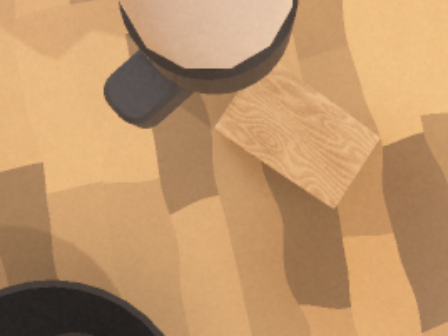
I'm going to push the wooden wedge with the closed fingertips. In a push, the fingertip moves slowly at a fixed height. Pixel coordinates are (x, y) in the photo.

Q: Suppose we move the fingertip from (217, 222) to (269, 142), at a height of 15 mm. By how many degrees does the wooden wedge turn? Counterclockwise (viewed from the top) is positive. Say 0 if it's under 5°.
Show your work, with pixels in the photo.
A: In the photo, it goes mostly up.
The center of mass is at (282, 123).
The push's line passes through the center of mass.
Pushing up, through the center of mass, slides it with almost no turn.
Answer: 0
